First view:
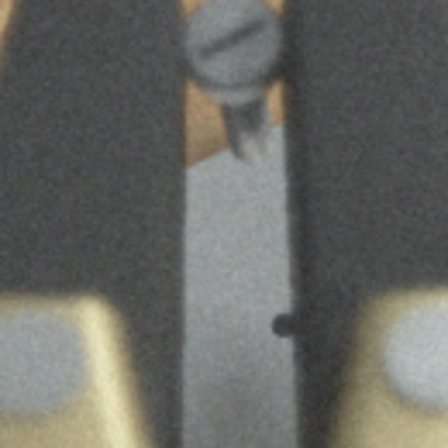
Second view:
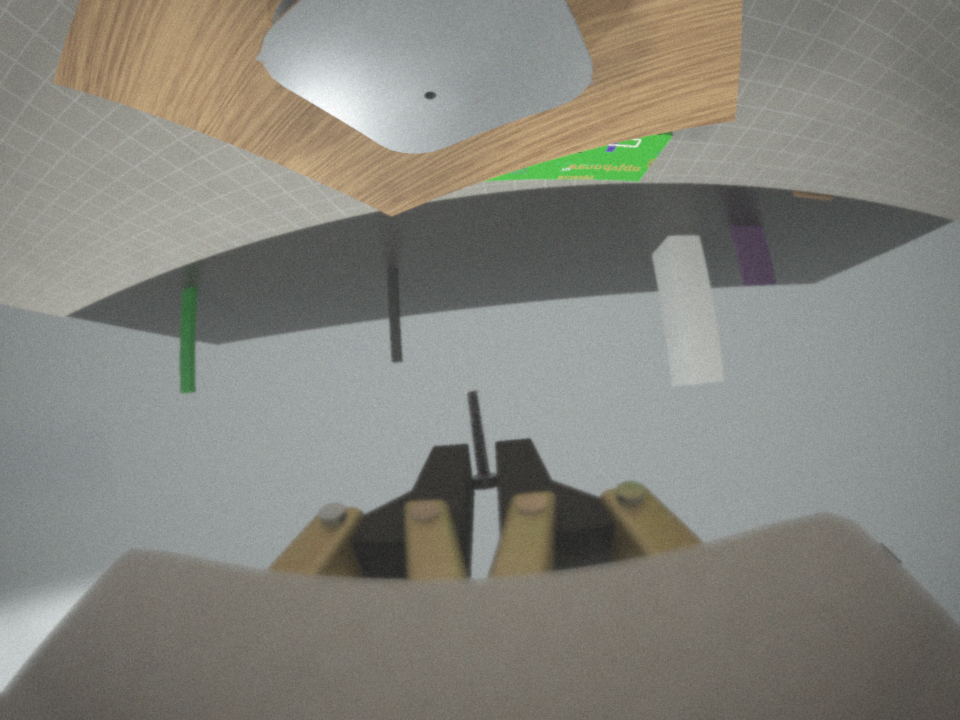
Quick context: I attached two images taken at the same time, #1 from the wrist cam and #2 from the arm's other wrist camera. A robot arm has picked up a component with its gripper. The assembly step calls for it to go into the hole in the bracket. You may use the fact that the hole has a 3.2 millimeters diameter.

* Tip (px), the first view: (250, 143)
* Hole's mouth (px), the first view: (284, 325)
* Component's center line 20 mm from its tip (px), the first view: (232, 43)
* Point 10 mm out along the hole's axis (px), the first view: (287, 314)
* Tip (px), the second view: (471, 390)
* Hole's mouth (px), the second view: (430, 95)
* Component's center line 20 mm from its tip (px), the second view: (485, 484)
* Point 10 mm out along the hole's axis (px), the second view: (431, 122)
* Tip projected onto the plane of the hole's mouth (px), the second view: (448, 100)
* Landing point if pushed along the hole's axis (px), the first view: (246, 302)
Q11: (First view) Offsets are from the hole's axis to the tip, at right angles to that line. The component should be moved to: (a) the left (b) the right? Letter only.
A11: b
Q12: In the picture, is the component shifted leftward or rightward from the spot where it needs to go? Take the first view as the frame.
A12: It's shifted leftward.
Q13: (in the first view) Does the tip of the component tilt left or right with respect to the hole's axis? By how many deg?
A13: Right, 3.0 degrees
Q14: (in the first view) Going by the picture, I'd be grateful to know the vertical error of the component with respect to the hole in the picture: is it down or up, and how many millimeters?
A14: Up, 2.9 mm
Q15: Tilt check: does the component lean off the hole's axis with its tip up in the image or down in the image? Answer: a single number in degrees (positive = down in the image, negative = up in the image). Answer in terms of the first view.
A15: 0.8
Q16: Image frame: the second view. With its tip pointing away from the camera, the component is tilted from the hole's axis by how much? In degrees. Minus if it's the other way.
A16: -0.5
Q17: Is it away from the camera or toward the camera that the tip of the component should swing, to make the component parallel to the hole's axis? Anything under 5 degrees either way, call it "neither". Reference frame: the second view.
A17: neither
